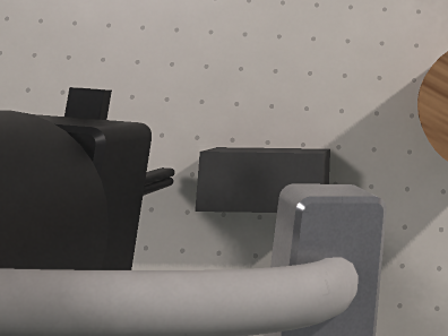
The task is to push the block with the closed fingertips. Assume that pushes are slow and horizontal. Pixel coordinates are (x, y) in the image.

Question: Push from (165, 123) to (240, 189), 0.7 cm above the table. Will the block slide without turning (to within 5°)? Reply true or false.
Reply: false
